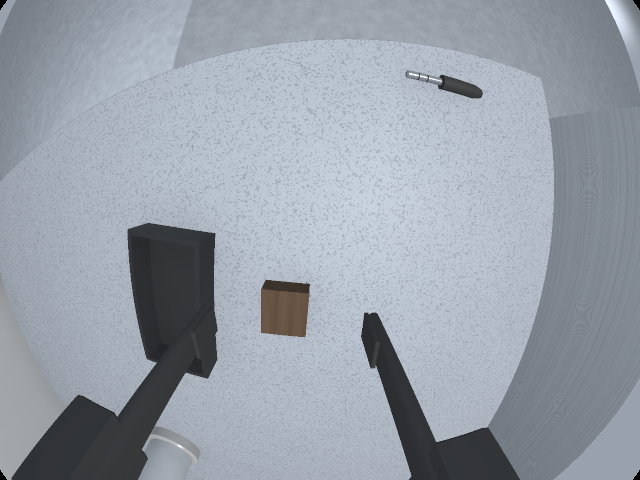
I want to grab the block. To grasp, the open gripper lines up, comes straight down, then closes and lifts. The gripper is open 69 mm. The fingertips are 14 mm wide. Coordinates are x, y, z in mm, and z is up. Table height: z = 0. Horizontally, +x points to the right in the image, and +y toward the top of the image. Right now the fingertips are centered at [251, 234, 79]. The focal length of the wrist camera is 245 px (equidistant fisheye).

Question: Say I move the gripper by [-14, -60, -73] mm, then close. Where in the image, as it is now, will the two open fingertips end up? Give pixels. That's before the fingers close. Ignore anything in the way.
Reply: [243, 334] and [324, 338]

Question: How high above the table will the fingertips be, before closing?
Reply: 6 mm

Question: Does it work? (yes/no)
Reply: no

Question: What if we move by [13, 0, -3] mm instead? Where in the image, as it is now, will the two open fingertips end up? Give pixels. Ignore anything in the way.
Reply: [244, 316] and [388, 319]

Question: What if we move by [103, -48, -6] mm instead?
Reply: [408, 376] and [493, 360]

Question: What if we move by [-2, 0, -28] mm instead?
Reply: [230, 293] and [350, 298]

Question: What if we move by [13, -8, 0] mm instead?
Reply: [244, 333] and [387, 336]

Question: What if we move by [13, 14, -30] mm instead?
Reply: [252, 269] and [376, 272]

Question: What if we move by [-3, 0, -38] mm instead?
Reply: [233, 286] and [346, 291]

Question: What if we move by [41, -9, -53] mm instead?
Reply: [305, 291] and [405, 291]
